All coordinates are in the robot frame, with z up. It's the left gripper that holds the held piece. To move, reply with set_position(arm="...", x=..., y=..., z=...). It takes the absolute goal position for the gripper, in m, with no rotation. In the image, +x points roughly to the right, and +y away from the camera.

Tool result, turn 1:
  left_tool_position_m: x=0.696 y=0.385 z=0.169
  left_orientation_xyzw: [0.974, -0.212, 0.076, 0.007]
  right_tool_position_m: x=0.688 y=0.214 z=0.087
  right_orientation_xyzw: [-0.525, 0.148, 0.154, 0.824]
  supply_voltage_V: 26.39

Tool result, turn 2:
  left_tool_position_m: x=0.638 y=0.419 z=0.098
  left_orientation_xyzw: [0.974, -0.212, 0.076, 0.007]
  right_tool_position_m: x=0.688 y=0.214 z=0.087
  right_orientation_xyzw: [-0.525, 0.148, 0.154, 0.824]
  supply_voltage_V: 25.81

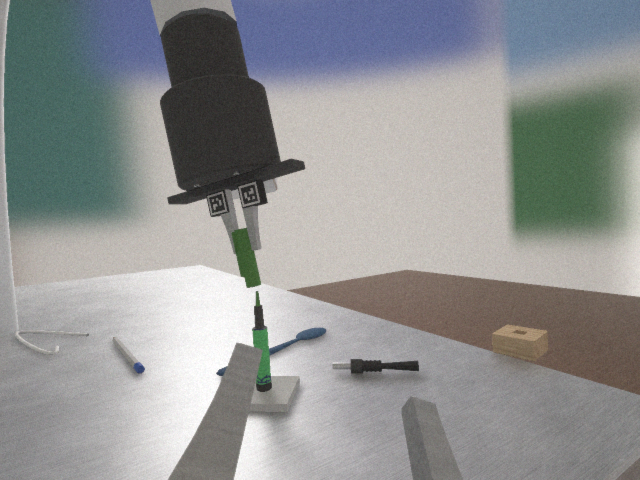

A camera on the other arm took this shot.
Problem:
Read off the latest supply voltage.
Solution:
25.81 V
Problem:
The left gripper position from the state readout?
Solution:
x=0.638 y=0.419 z=0.098
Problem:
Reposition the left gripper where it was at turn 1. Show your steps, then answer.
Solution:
Now at x=0.638 y=0.419 z=0.098
Move by x=0.058 y=-0.034 z=0.071
x: 0.638 + 0.058 = 0.696
y: 0.419 - 0.034 = 0.385
z: 0.098 + 0.071 = 0.169
Final answer: set_position(arm="left", x=0.696, y=0.385, z=0.169)
